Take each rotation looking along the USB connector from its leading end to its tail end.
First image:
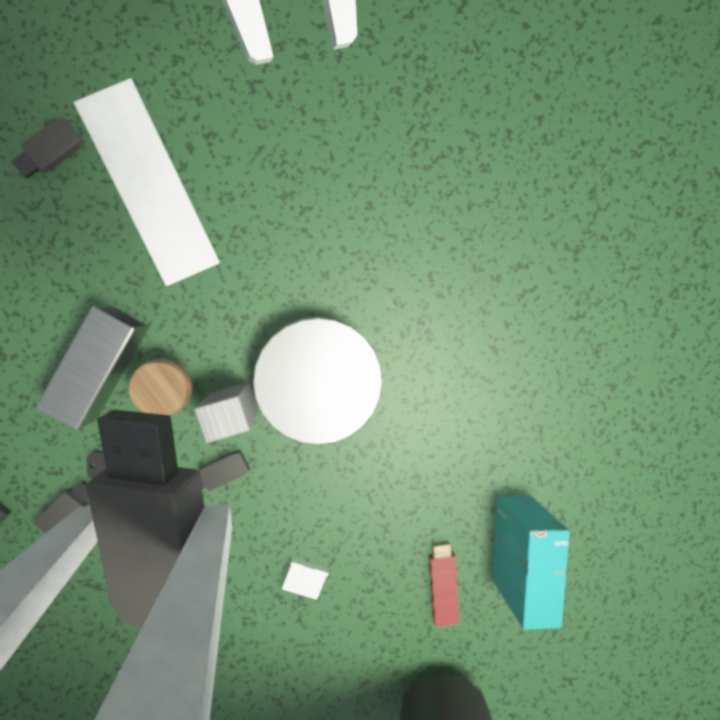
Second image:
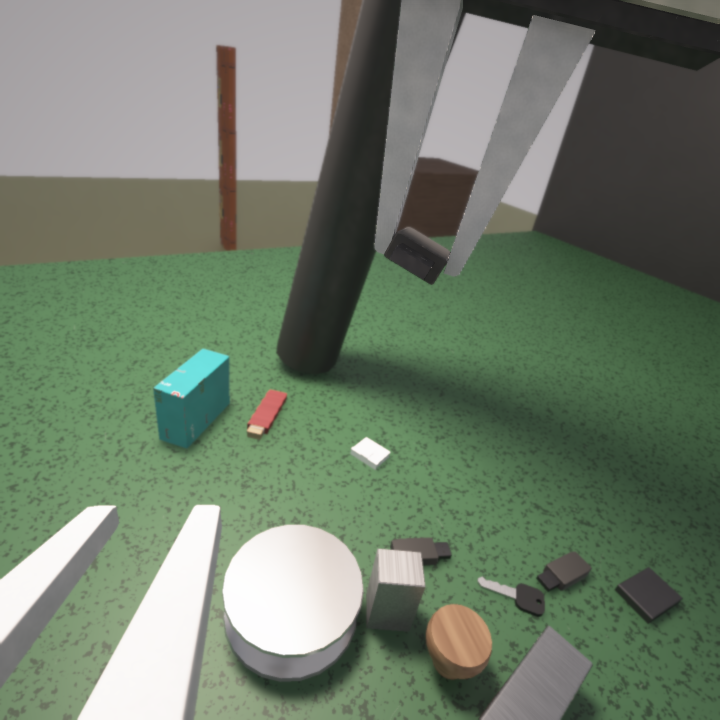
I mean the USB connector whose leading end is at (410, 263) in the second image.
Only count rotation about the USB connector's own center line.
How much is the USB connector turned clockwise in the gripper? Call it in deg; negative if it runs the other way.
13
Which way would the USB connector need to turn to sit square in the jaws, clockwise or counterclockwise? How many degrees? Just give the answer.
counterclockwise, 13°
